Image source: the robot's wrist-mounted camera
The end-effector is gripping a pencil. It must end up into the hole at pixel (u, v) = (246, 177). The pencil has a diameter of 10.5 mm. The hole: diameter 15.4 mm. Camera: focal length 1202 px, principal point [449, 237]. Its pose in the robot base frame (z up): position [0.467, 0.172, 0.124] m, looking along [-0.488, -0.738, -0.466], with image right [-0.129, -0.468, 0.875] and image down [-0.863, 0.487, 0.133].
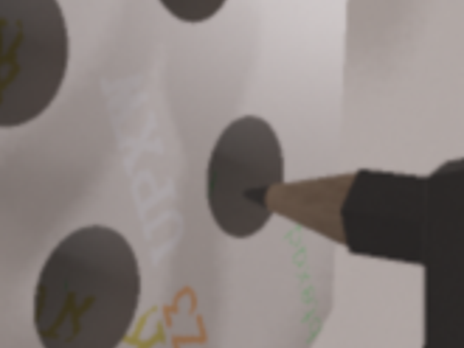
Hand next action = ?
Shift the pencil 2 mm toward the top of the picture and 11 mm away from the viewer. Then guide it straight in.
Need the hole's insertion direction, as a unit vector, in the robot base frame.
[0.00, 0.00, -1.00]
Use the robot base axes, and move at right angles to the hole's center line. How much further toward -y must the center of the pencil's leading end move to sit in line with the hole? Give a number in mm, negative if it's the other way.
11
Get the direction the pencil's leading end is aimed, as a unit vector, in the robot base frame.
[0.00, 0.00, -1.00]
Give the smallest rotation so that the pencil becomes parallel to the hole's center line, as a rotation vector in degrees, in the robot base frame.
[0, 0, 0]
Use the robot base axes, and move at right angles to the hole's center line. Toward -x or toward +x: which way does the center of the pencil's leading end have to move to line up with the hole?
-x
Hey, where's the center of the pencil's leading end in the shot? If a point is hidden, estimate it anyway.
[245, 193]
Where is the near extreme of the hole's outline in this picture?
[207, 171]
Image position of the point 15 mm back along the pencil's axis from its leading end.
[357, 210]
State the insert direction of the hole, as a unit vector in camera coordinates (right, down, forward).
[-0.87, -0.13, 0.47]
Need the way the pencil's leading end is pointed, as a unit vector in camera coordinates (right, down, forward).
[-0.87, -0.13, 0.47]
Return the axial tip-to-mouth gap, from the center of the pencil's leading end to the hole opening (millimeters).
9
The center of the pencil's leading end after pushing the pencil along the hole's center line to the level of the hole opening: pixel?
[184, 184]
